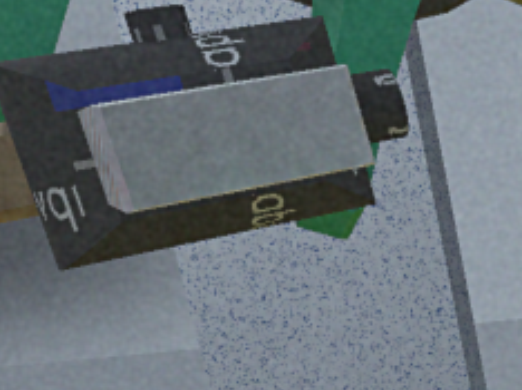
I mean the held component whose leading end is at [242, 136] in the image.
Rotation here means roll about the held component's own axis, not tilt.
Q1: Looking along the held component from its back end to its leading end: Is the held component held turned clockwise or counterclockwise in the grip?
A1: clockwise

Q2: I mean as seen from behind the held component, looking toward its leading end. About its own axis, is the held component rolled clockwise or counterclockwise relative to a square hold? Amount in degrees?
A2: 31° clockwise
